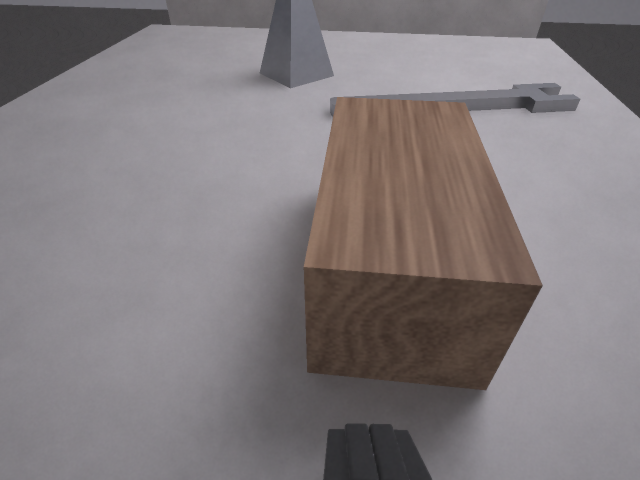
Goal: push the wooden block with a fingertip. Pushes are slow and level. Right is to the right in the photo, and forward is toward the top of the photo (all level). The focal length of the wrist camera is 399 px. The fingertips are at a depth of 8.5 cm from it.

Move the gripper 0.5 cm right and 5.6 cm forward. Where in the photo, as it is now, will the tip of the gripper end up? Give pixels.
[368, 270]

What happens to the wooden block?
It slides along with almost no turn.

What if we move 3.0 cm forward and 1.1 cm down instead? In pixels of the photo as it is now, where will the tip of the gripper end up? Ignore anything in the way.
[355, 363]

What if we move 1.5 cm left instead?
[296, 456]

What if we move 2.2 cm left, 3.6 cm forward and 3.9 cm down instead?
[285, 391]

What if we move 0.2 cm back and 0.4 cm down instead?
[367, 476]
